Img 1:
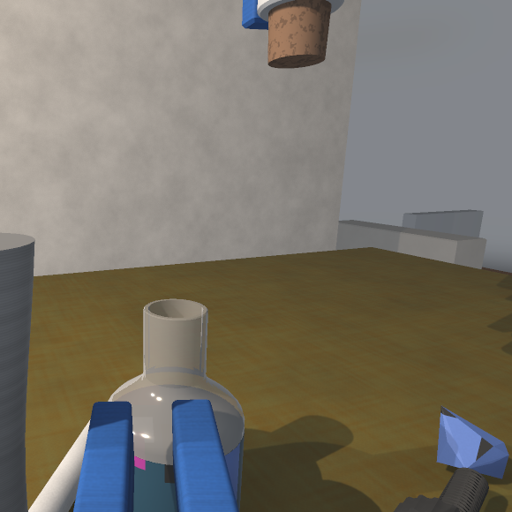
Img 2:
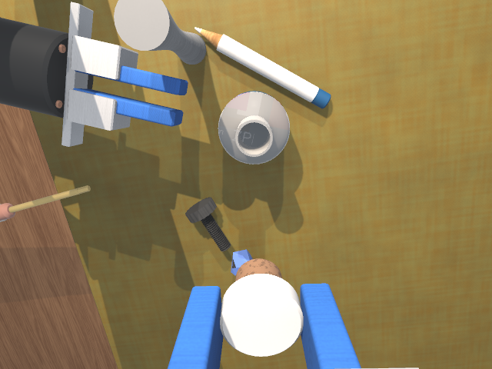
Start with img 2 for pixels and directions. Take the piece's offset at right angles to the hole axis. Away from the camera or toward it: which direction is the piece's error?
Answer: Away from the camera.
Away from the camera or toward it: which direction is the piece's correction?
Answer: Toward the camera.
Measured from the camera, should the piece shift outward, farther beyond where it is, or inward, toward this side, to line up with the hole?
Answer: Inward
